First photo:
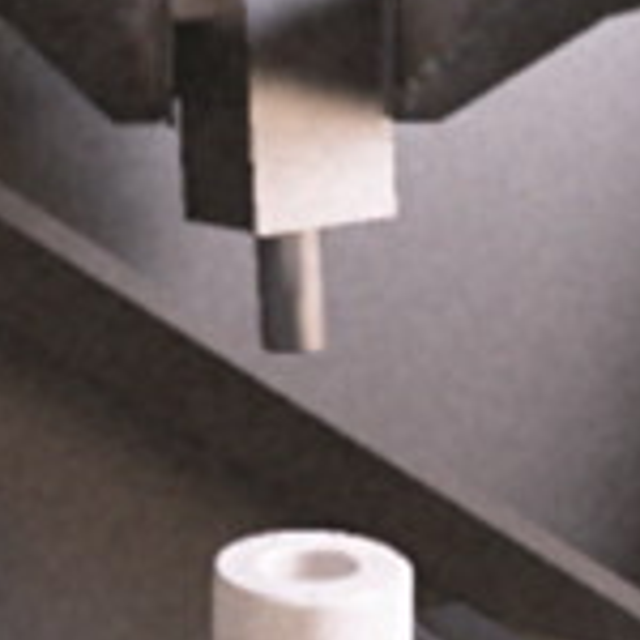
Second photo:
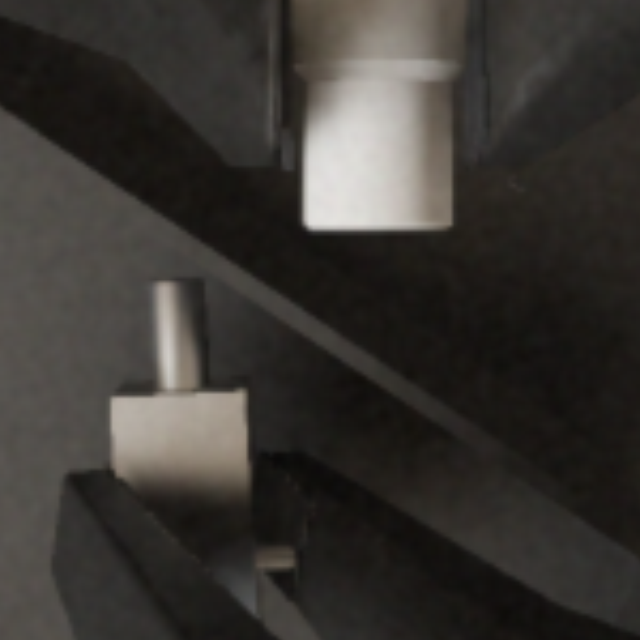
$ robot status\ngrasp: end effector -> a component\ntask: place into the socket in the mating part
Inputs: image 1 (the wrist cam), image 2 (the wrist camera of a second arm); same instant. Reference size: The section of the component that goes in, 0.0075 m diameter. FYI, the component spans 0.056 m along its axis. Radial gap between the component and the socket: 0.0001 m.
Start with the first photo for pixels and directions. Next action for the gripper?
Swing the component's back end 3° to the right, pivoting on its tip. Shift the component 1.8 mm to the right and 46.4 mm toward the viewer. Then slide it straight in.
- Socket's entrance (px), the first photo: (311, 564)
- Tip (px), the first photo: (294, 346)
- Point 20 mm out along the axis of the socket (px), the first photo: (314, 318)
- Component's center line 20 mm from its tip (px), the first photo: (284, 163)
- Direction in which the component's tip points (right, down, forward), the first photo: [0.06, 0.99, 0.16]
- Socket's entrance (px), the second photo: (378, 227)
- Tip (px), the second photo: (176, 279)
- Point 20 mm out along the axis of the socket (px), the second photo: (377, 414)
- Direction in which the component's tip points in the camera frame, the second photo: [-0.05, -1.00, -0.05]
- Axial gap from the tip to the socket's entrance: 7.6 mm
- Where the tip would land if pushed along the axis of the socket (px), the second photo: (176, 222)
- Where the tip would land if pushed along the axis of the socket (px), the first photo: (293, 414)
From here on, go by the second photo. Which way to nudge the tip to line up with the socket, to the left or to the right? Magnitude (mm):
23.8 mm right
